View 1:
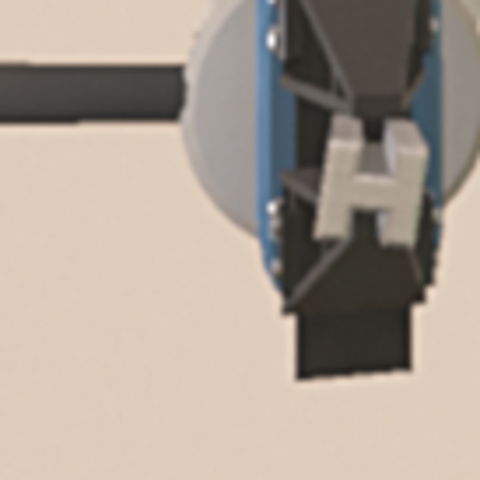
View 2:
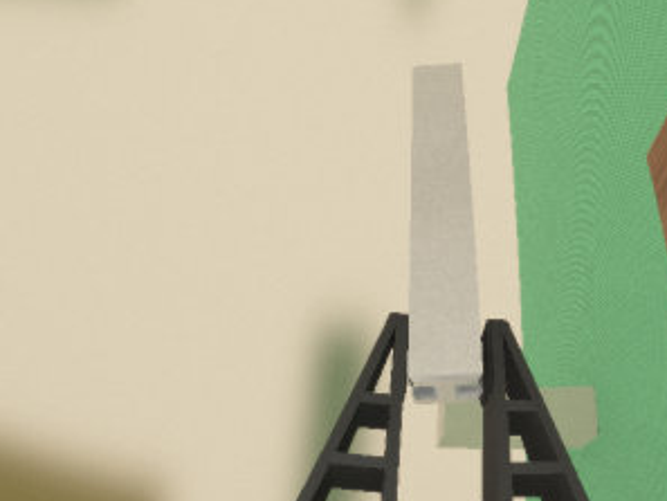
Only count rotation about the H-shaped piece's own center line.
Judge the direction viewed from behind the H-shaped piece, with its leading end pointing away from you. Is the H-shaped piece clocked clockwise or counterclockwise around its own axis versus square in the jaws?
Counterclockwise
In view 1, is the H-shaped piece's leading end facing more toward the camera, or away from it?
Toward
